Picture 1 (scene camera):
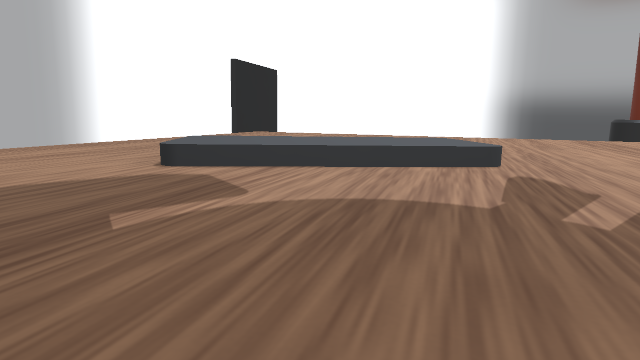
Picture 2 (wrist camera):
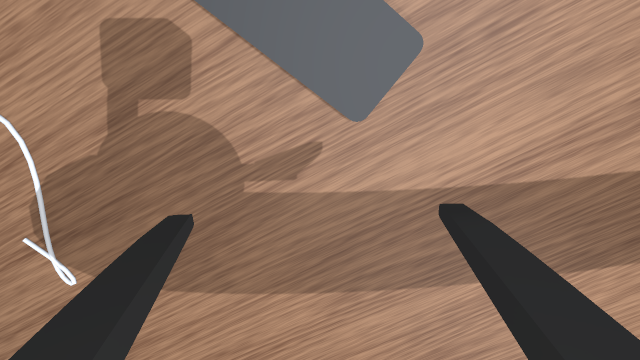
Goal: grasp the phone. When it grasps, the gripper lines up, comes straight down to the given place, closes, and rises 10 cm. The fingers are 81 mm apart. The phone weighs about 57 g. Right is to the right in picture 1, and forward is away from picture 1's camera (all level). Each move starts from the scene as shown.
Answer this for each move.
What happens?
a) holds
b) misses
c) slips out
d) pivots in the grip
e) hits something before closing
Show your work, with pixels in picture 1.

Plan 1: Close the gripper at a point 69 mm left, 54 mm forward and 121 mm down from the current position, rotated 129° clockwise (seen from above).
Open fingertips: [280, 129] and [283, 136]
Their height above the table: 11 mm
Way in: clear.
Between the pads: nothing. They close 3 mm short of it.
Answer: b

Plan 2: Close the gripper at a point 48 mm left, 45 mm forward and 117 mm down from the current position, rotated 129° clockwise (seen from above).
Open fingertips: [316, 124] and [340, 128]
Their height above the table: 15 mm
Way in: clear.
Between the pads: nothing. They close 6 mm short of it.
Answer: b

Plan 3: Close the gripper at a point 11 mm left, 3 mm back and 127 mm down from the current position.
Open fingertips: [359, 166] and [484, 151]
Their height above the table: 5 mm
Way in: a finger hits the phone at [480, 146].
Answer: e

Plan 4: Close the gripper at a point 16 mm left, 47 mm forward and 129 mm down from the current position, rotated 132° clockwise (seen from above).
Open fingertips: [378, 145] and [418, 161]
Their height above the table: 3 mm
Way in: clear.
The fingers overlap it by 5 mm from their tips.
Width at the pads: 64 mm
Once gripped, the pads press on it head-on.
Weight: about 57 g
Center of mass: [329, 149], 30 mm horizontally from the middle of where it's gripped
The pads can hold that.
Answer: a

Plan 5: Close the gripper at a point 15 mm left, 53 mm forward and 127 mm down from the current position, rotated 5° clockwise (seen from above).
Open fingertips: [331, 150] and [442, 144]
Their height above the table: 5 mm
Way in: a finger hits the phone at [334, 143].
Answer: e
